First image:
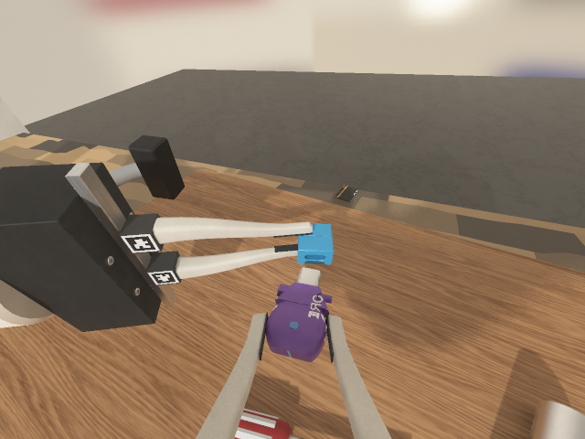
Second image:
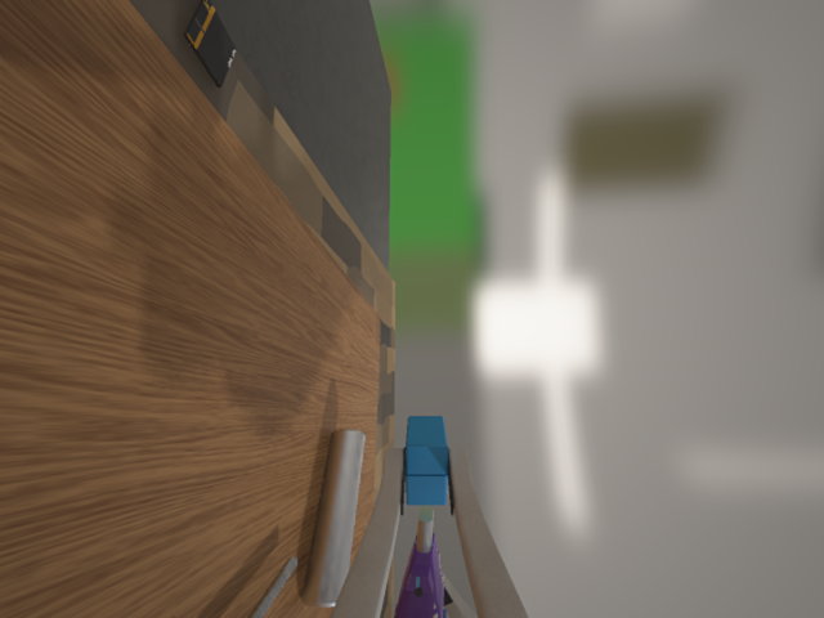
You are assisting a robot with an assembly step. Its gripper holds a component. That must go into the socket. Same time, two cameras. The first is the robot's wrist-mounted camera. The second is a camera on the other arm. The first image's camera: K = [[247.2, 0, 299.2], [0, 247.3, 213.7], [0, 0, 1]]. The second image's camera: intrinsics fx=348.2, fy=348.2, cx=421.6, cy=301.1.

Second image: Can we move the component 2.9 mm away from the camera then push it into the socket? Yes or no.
No. Tilt the component's rear end 4° right and 13° away from the camera, pivoting on its leading end. Twist it 6° clockwise, as seen from its rear end. Then make that move, and slide it straight in.
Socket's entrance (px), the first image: (315, 257)
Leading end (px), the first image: (310, 270)
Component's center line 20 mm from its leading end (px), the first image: (303, 301)
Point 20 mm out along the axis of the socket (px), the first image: (316, 285)
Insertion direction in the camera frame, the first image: [0.02, -0.70, 0.71]
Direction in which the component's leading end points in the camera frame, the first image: [0.24, -0.72, 0.65]
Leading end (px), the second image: (426, 513)
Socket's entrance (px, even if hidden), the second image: (426, 485)
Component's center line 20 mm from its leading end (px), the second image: (422, 567)
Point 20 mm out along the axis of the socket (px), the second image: (426, 530)
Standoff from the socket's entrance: 9.9 mm
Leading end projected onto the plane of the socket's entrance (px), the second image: (426, 490)
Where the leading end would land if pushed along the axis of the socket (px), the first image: (310, 257)
